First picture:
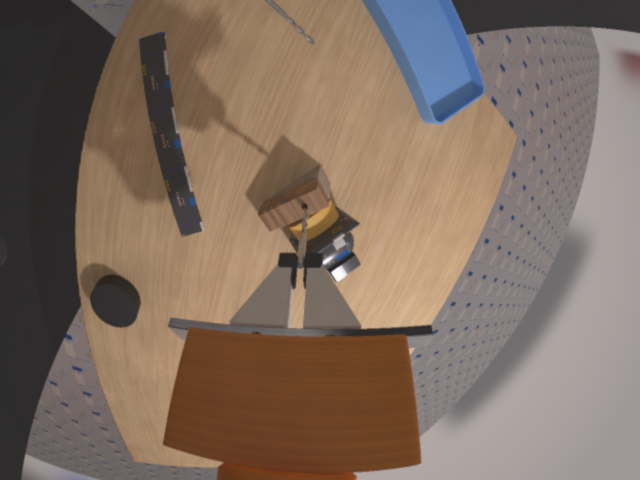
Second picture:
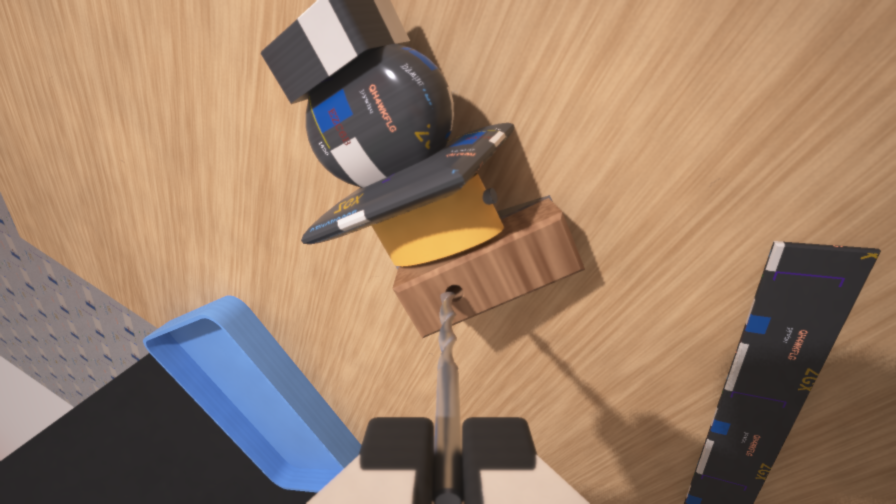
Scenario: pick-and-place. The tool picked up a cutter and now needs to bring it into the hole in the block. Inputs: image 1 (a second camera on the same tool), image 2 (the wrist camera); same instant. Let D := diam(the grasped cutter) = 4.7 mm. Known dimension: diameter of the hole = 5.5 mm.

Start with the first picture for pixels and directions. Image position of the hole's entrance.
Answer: [304, 206]
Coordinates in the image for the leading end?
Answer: [306, 208]
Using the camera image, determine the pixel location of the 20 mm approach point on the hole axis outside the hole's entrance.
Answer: [302, 220]
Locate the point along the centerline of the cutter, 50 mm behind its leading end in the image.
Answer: [302, 249]
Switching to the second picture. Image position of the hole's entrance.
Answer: [454, 293]
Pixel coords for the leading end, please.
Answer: [448, 295]
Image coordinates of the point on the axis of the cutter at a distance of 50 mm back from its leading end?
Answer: [448, 420]
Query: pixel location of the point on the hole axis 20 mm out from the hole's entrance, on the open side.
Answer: [456, 328]
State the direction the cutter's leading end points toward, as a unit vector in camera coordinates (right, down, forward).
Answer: [0.00, -0.36, 0.93]
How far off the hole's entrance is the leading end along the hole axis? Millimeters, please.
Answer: 2.3 mm
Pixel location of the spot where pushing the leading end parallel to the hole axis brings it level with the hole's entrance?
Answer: [448, 291]
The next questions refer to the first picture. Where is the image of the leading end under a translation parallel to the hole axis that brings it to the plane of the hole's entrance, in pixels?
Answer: [307, 207]
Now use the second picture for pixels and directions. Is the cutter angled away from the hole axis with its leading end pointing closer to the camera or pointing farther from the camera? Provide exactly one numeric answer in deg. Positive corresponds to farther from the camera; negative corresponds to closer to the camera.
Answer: 0
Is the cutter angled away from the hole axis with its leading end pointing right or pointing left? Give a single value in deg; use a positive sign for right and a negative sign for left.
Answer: 0
